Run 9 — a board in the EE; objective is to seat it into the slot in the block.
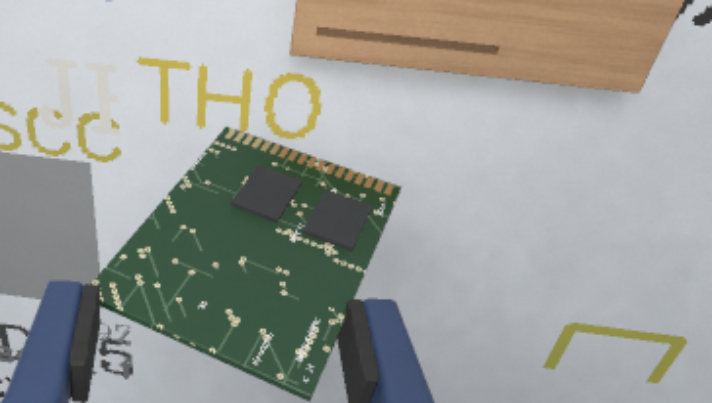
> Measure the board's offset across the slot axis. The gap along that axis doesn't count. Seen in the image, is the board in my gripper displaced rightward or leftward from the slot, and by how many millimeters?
Leftward, 20.7 mm
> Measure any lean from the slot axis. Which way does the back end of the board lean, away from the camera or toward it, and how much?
Toward the camera, 4 degrees.
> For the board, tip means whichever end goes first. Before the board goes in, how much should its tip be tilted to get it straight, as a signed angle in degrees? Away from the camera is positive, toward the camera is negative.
-4°
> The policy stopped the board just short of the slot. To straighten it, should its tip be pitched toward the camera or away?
Its tip should be pitched toward the camera.
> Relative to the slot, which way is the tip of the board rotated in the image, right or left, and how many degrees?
Right, 17 degrees
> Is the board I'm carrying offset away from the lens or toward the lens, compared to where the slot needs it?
It's offset away from the lens.
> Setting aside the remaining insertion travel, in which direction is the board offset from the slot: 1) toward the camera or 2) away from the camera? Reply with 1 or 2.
2
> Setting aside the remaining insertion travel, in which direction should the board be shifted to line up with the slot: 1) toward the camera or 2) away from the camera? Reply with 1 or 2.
1
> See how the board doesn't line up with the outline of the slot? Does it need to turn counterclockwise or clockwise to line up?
counterclockwise
